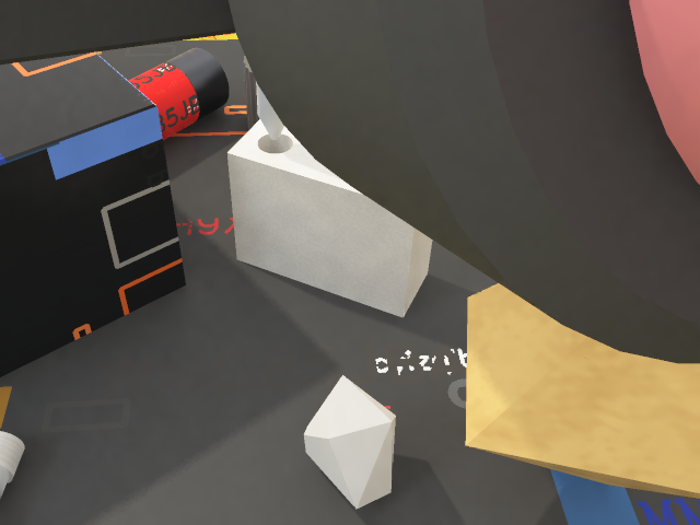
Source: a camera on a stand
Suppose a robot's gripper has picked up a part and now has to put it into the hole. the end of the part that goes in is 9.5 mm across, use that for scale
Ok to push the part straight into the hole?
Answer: Yes. It's lined up and straight, so push it straight in.

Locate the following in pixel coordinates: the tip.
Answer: [274, 137]

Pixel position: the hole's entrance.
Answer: [275, 143]

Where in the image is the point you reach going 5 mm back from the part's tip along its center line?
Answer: [274, 123]

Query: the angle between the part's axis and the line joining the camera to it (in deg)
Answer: 56

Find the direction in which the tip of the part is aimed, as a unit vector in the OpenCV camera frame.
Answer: [-0.03, 0.72, 0.69]

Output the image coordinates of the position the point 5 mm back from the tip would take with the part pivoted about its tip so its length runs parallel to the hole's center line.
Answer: [274, 123]

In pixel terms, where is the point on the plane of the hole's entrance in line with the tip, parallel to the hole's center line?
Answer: [275, 143]
